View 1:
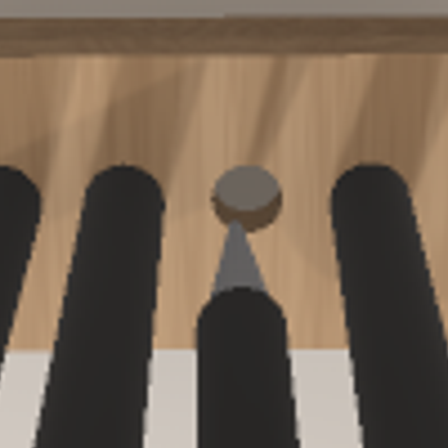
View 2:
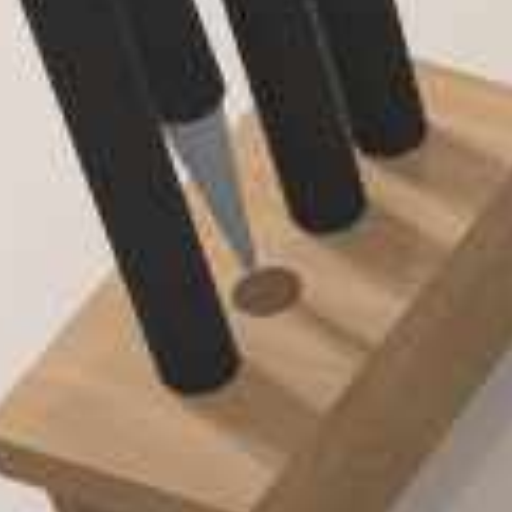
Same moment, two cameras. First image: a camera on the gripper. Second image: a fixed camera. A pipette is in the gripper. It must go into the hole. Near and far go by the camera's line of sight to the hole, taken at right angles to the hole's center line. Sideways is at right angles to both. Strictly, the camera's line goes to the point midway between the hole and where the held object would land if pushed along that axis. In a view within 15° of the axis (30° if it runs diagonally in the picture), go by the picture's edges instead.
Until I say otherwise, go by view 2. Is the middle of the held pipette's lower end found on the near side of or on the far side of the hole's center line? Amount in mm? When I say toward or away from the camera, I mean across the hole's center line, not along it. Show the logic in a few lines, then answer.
View 2: leading end at (250, 266), hole at (267, 291)
View 1: leading end at (235, 226), hole at (247, 199)
Let g be the gap along the axis, d the offset away from view 2's camera, and s the offset to the right in view 2
s ≈ -0.8 mm
In view 2 it looks 2.9 mm out along the axis: 0.73 g + 0.69 d = 2.9
In view 1 it looks -1.2 mm across the axis (right is positive): -0.73 d - 0.68 s = -1.2
Solving: g = 1.7 mm, d = 2.4 mm
Final answer: far side, 2.4 mm
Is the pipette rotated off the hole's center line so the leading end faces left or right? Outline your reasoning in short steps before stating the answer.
Leading end at (250, 266)
30 mm back along its center line: (167, 51)
If it were straight, that would be at (178, 49)
The difference has a component of 11.7 px left
At about 10.62 px/mm, that's 11.7 / 10.62 = 1.1 mm
Its rear end leans asin(1.1 / 30) = 2° that way, so its leading end points right
Final answer: right
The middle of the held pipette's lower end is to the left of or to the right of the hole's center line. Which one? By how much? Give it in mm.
left, 0.8 mm
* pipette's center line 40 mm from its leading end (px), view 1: (246, 410)
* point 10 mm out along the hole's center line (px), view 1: (247, 234)
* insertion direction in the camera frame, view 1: [0.00, -0.48, 0.87]
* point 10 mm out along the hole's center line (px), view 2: (244, 222)
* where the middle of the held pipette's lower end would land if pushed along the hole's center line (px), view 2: (254, 277)
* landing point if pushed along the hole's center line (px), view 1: (235, 221)
